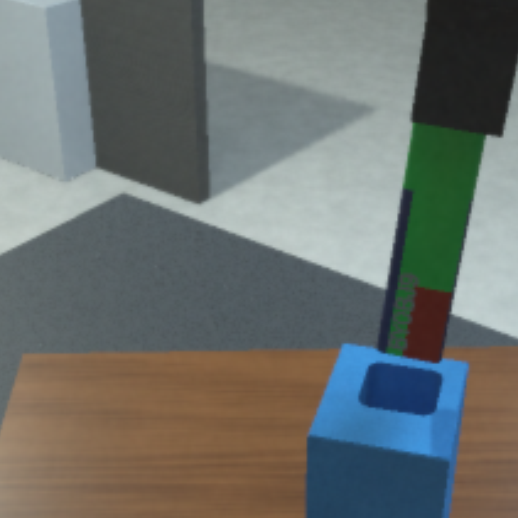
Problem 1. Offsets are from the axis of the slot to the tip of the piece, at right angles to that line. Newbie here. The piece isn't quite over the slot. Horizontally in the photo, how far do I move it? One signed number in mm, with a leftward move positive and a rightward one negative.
+1 mm
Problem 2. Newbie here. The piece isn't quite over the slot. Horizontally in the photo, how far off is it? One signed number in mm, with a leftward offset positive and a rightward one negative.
-1 mm
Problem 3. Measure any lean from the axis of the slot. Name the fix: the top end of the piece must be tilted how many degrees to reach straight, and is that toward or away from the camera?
5 degrees toward the camera
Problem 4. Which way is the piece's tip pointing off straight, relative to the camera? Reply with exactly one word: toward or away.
toward
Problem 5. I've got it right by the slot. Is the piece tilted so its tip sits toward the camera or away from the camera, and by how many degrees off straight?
Tip toward the camera, 5°
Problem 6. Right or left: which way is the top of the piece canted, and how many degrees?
Right, 4 degrees
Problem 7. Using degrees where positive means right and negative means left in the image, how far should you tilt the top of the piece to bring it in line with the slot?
-4°
